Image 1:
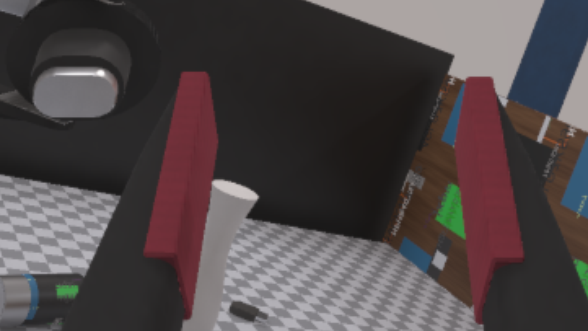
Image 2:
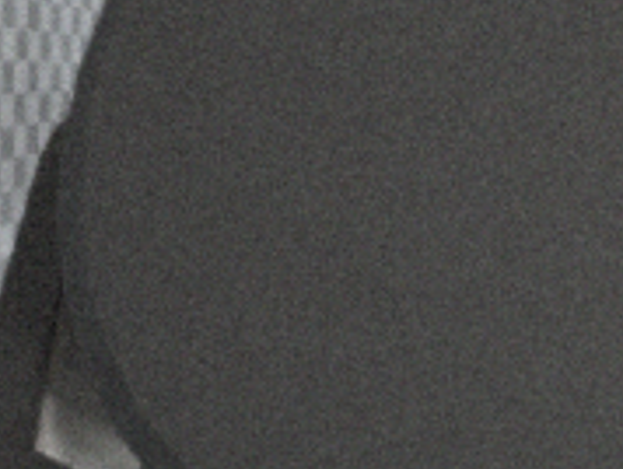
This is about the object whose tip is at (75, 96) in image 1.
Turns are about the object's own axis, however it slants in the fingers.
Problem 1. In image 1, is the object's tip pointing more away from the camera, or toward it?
toward

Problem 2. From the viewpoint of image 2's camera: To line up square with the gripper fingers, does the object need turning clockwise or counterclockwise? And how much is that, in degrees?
20 deg counterclockwise

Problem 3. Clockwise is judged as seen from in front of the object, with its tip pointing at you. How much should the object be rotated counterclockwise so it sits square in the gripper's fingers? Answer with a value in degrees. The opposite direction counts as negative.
-20
